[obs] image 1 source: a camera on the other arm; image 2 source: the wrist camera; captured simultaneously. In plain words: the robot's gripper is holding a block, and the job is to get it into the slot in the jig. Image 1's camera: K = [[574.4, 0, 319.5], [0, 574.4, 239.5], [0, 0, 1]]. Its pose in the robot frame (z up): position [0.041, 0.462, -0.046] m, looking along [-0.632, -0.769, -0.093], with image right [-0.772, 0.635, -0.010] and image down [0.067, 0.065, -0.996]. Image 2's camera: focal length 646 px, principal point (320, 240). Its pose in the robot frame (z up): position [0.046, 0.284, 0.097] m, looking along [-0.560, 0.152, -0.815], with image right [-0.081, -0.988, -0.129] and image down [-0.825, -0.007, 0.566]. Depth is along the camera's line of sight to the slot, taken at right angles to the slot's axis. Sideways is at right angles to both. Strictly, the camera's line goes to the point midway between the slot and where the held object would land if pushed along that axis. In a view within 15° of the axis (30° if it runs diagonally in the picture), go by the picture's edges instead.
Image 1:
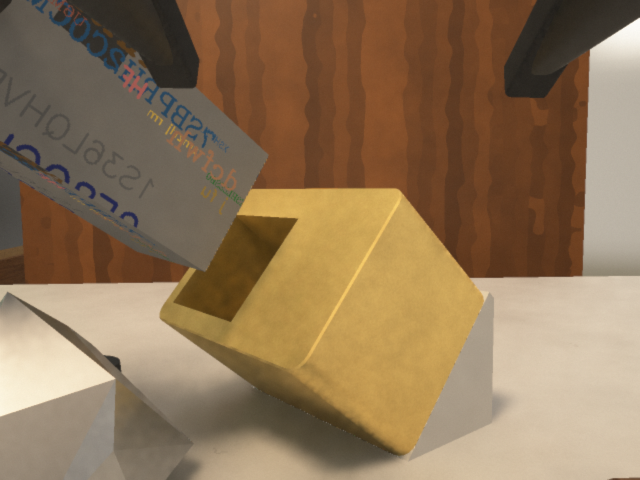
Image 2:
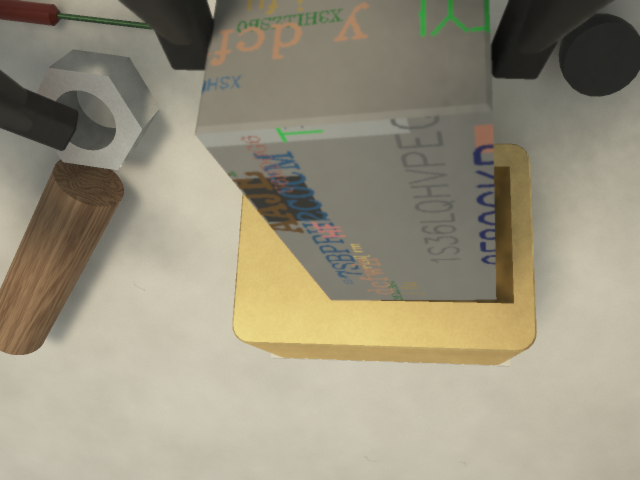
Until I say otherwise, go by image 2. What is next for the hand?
Swing the block's back end 6.1° right and 7.4° toward the bottom of the picture, pivoting on its leading end. Move the block 8 mm right and 5 mm toward the top of the picture. Then push it straight in.
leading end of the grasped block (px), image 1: (201, 206)
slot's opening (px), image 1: (233, 262)
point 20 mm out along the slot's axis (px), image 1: (194, 229)
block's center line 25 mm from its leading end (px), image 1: (144, 164)
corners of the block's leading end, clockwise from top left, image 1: (197, 155), (267, 158), (206, 270), (141, 251)
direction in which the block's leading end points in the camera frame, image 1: [0.57, 0.49, 0.66]
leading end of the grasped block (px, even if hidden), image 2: (412, 225)
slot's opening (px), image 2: (439, 232)
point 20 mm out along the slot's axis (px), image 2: (441, 214)
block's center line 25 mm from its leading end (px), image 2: (399, 184)
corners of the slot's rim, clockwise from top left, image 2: (371, 167), (509, 166), (514, 303), (367, 300)
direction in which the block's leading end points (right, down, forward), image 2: [0.25, 0.37, 0.90]
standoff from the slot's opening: 26 mm
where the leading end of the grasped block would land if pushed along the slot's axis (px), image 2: (413, 248)
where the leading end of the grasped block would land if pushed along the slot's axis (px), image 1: (252, 252)

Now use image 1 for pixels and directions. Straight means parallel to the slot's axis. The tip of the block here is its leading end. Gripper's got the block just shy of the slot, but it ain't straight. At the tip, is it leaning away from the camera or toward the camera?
Away

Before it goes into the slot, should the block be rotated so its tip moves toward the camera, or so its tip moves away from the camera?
It should be rotated so its tip moves toward the camera.
